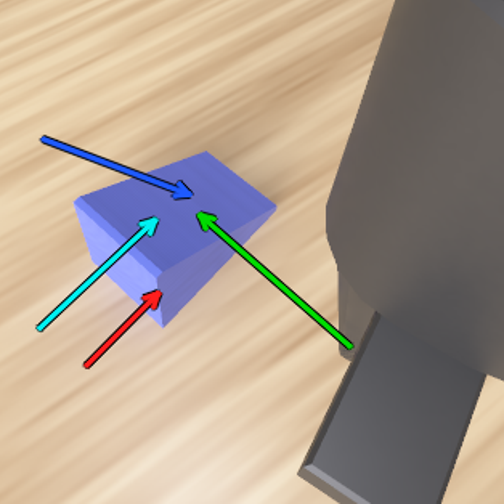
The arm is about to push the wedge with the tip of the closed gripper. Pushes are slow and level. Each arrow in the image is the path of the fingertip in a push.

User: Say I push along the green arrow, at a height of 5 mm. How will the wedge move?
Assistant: It slides, and turns counterclockwise by about 35° (seen from above).
